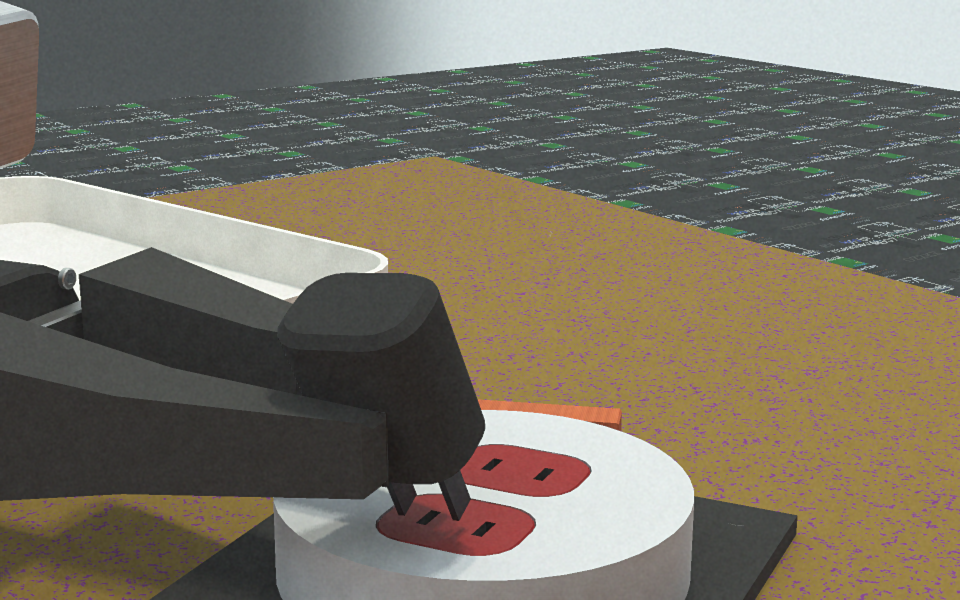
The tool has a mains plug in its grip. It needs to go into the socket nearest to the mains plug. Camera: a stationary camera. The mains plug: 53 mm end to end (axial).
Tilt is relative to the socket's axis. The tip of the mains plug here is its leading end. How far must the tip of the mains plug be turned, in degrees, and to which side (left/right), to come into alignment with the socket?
16 degrees, left
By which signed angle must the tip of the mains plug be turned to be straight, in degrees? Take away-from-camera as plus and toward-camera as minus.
-18°
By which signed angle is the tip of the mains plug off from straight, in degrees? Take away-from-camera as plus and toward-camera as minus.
+18°
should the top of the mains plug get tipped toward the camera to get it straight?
no
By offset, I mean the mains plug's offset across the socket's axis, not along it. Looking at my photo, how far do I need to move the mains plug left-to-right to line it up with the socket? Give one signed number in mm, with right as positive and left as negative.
+4 mm
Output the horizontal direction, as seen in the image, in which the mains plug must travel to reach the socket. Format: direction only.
right
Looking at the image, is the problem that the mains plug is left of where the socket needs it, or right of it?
It's left of it.
